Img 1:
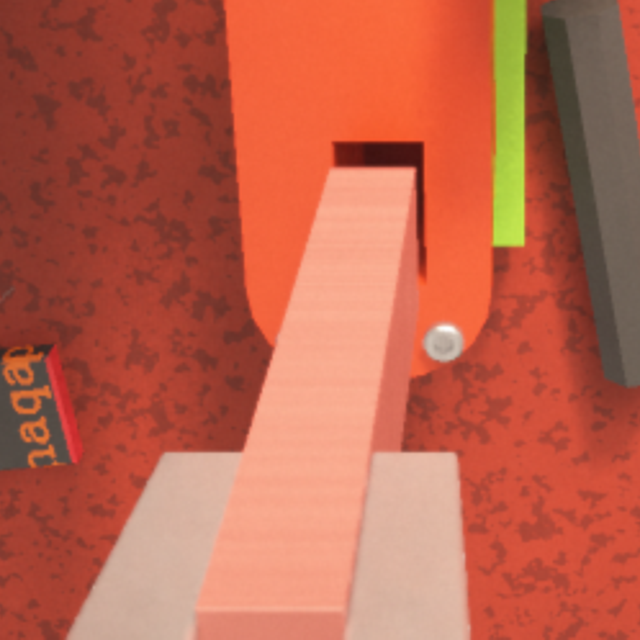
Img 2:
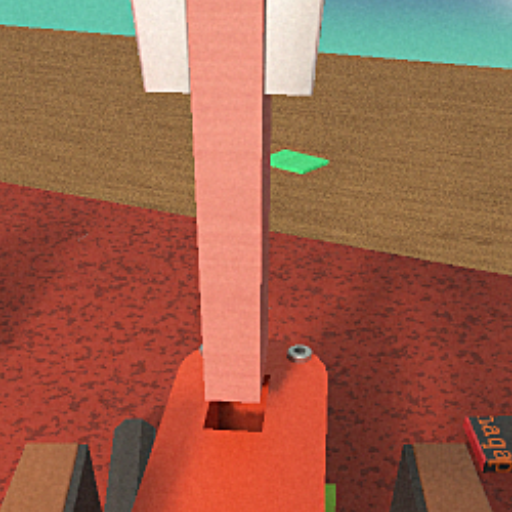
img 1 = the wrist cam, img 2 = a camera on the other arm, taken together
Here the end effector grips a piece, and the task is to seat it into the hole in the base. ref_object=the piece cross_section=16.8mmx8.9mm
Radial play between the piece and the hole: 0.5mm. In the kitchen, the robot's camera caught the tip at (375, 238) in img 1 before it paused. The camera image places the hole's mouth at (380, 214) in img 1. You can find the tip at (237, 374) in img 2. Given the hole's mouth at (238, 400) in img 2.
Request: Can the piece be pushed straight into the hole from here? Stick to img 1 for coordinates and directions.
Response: Yes. It's lined up and straight, so guide it straight in.

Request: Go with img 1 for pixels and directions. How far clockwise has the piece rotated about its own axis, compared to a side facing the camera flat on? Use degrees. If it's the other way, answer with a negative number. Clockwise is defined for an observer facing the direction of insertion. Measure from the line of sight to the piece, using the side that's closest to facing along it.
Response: -12
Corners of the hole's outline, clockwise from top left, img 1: (332, 141), (423, 141), (426, 284), (338, 284)
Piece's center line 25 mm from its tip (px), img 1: (348, 370)
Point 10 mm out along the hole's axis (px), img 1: (371, 258)
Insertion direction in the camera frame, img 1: [0.00, -0.33, 0.95]
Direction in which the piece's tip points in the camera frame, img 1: [0.00, -0.32, 0.95]
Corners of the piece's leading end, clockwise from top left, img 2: (218, 347), (267, 350), (259, 403), (205, 400)
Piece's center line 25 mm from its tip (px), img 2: (236, 235)
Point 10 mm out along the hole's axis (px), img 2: (237, 351)
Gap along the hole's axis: 5.5 mm
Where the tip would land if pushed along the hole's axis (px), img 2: (238, 400)
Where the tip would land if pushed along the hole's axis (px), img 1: (380, 214)
